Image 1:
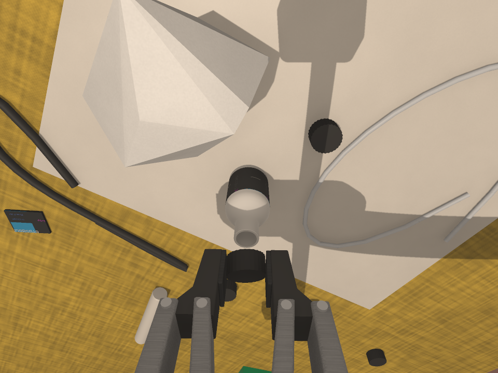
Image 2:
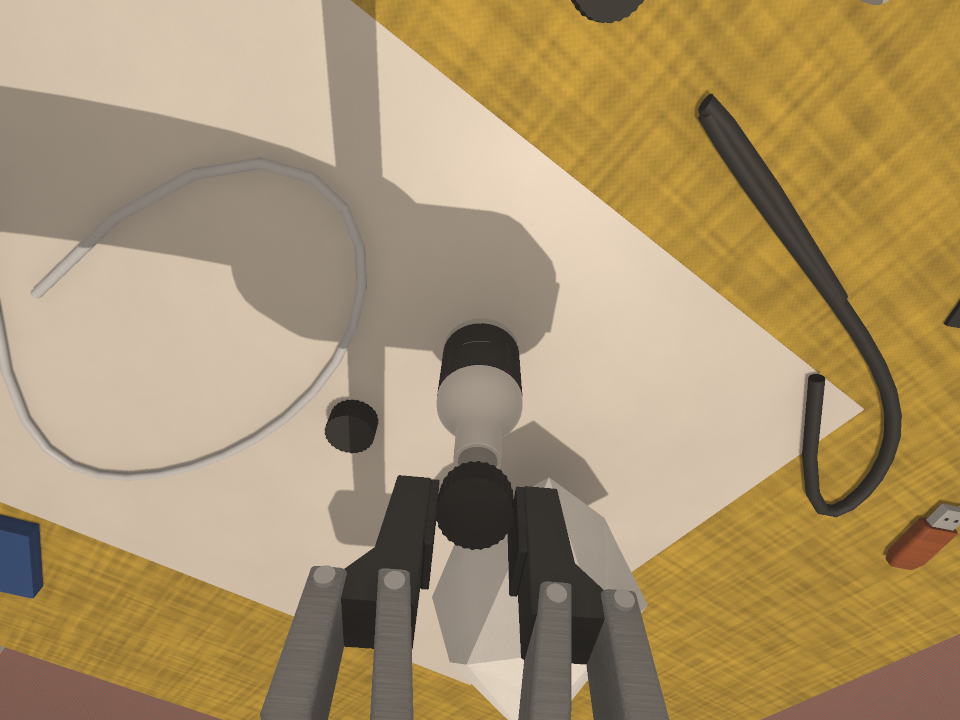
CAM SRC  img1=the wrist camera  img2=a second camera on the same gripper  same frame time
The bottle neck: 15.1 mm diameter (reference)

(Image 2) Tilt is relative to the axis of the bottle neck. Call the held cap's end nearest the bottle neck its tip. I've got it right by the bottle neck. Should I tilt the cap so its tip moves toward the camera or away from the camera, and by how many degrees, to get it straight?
Tip toward the camera, 21°
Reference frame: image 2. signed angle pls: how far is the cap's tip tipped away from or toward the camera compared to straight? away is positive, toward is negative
+21°
